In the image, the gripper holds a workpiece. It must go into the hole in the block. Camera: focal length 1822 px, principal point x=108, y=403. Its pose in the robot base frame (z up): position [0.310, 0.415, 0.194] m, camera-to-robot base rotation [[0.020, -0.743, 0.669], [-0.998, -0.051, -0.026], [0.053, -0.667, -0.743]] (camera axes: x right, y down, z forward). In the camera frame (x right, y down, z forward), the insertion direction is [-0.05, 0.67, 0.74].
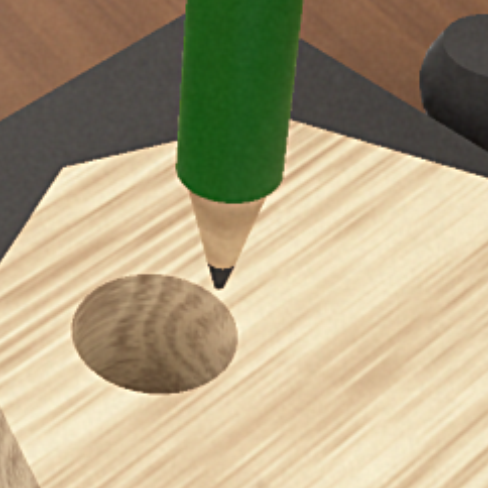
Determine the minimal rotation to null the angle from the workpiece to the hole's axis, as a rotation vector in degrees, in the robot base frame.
[2, -4, 0]
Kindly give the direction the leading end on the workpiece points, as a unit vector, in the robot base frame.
[-0.06, -0.03, -1.00]
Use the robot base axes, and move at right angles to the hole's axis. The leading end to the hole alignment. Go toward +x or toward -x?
+x
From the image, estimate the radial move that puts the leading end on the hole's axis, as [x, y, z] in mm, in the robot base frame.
[3.5, 5.9, 0.0]
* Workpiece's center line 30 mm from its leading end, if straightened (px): x=251, y=52
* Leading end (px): x=219, y=286
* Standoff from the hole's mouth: 10.9 mm
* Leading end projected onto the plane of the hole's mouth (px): x=209, y=358
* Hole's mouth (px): x=154, y=332
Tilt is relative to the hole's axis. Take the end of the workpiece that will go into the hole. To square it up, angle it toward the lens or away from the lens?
Away from the lens
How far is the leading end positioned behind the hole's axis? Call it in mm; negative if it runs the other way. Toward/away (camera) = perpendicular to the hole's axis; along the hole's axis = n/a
-3.0
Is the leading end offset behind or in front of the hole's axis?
In front
